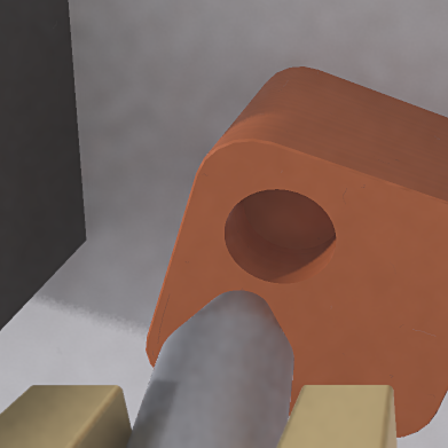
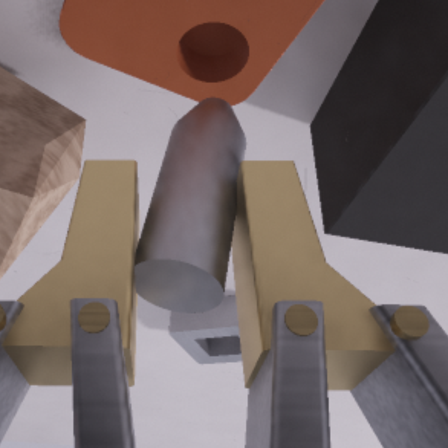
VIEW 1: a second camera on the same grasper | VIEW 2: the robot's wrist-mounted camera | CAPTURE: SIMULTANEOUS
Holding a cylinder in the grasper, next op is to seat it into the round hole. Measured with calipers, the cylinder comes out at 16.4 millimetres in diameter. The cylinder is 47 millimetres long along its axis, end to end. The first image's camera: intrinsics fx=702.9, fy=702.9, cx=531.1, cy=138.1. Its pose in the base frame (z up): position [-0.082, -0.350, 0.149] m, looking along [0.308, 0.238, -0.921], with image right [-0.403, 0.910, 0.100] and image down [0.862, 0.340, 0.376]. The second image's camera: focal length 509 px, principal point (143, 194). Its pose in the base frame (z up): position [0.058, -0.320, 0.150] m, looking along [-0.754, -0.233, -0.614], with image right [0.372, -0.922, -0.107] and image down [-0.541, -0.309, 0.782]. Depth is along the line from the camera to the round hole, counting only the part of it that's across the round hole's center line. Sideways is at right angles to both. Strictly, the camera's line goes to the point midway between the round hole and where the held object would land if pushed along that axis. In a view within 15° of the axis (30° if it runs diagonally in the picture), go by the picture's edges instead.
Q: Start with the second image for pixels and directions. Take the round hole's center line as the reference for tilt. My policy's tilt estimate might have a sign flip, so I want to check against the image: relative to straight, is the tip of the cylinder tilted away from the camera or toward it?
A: The tip is tilted away from the camera.

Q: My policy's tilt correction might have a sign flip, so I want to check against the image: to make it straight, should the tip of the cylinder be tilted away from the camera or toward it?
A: The tip should be tilted toward the camera.

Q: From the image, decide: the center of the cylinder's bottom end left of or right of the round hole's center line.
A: right

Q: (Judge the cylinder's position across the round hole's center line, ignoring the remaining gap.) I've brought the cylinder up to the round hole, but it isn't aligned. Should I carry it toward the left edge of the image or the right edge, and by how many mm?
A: The left edge, 1 mm
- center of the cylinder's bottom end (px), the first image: (238, 315)
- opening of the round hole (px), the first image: (280, 237)
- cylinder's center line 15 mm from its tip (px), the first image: (220, 393)
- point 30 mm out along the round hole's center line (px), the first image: (228, 354)
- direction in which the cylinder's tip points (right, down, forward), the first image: [-0.22, -0.42, 0.88]
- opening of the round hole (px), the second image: (212, 53)
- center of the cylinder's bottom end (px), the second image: (214, 112)
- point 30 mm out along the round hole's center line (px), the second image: (209, 138)
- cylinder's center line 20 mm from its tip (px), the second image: (200, 175)
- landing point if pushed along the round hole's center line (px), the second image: (216, 54)
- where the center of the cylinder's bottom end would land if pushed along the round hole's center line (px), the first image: (274, 237)

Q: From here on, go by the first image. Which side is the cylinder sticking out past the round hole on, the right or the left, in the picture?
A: left

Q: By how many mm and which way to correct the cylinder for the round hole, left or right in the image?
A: 1 mm right
